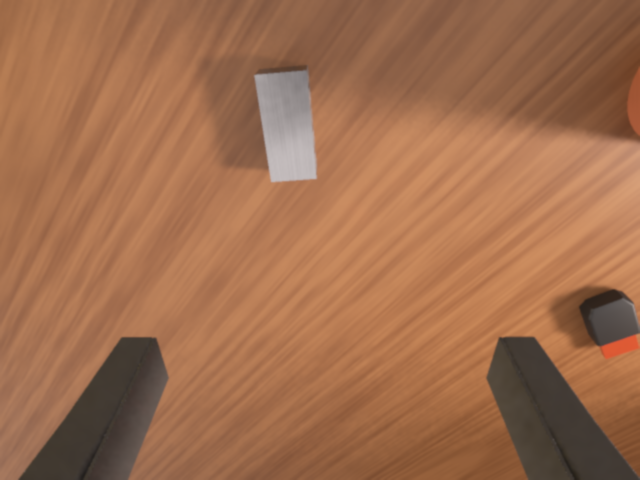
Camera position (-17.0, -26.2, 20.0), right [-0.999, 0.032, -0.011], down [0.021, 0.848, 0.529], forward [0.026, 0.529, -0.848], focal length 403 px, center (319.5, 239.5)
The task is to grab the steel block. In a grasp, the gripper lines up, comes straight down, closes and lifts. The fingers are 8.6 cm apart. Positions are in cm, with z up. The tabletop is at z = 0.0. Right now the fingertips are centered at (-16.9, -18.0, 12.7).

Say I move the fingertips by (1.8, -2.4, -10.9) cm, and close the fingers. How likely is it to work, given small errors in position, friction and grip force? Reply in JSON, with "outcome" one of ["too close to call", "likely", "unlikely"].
{"outcome": "unlikely"}
